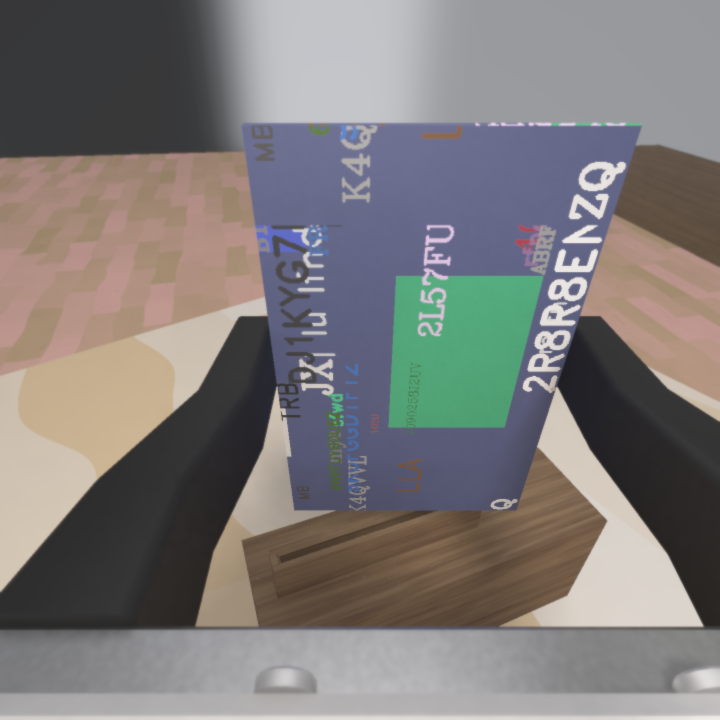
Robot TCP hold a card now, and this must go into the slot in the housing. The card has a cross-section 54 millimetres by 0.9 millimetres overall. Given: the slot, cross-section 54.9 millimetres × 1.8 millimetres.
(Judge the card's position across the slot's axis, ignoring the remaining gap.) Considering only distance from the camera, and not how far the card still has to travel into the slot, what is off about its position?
It is too close to the camera
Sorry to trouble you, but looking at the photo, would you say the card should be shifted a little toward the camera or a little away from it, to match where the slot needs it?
away
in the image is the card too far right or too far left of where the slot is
too far right
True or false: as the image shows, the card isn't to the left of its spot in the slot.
True
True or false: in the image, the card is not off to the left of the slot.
True
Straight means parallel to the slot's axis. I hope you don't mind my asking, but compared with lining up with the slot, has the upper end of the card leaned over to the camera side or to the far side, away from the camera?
Camera side
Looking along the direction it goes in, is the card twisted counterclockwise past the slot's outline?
No.
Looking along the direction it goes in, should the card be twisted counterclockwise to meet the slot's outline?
Yes.
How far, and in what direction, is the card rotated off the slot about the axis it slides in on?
22 degrees clockwise
